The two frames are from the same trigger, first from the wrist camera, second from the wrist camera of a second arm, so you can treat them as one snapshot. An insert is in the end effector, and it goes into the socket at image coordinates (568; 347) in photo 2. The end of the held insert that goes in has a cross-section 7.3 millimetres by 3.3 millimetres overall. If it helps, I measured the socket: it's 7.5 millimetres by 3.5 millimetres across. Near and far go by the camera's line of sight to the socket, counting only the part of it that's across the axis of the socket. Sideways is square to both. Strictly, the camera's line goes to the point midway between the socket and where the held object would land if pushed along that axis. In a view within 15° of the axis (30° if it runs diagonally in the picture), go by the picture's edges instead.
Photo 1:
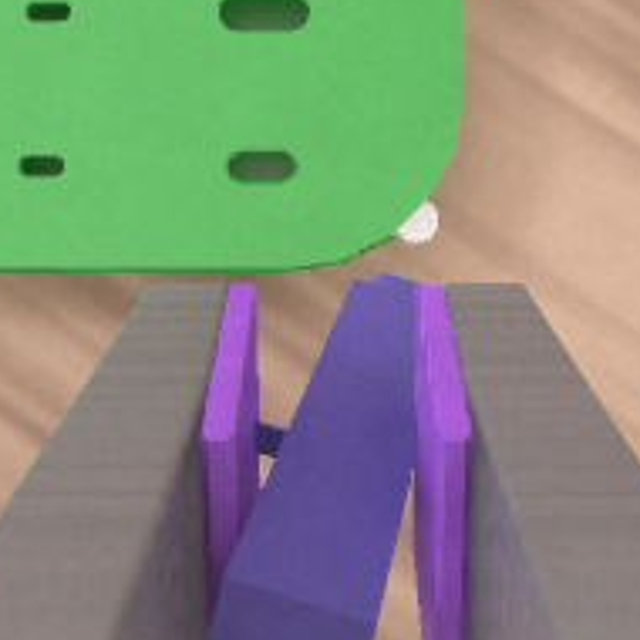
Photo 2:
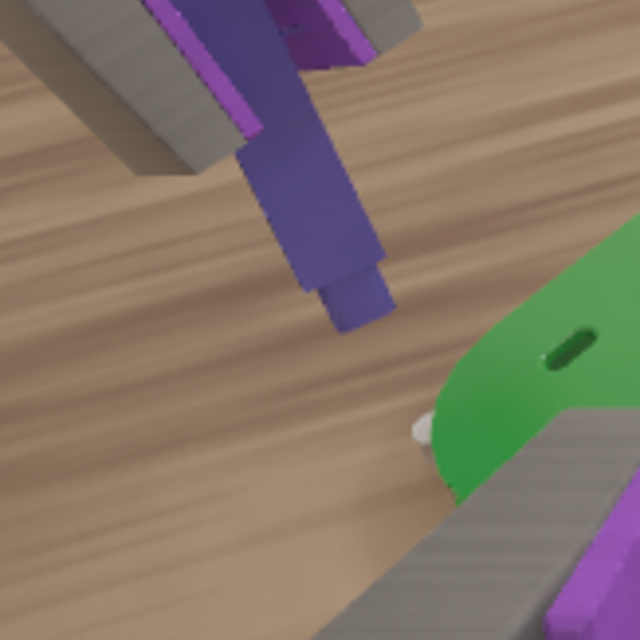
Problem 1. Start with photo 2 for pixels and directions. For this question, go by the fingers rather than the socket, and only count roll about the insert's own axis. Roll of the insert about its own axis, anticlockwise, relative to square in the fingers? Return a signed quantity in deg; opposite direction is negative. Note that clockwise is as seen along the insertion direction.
-13
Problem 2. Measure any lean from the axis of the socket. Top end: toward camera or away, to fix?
toward
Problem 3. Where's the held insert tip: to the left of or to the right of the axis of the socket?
Left
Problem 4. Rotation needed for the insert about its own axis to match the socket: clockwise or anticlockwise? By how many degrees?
Anticlockwise, 16°
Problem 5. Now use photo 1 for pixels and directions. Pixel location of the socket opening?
(262, 165)
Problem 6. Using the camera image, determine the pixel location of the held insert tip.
(403, 292)
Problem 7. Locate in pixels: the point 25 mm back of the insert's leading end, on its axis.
(367, 402)
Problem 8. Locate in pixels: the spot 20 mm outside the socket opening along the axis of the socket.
(251, 133)
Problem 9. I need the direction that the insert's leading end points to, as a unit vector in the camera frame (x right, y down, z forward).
[0.17, -0.24, 0.96]
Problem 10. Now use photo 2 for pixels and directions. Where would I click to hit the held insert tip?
(367, 320)
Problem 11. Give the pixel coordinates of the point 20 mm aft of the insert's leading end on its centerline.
(294, 172)
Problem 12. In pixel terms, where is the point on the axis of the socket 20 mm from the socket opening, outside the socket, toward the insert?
(520, 236)
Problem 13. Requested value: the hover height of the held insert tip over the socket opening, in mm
10.3 mm
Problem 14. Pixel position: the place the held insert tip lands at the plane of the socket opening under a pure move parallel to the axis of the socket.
(397, 375)
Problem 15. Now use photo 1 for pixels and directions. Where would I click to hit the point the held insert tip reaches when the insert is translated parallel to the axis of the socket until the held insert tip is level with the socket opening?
(399, 298)
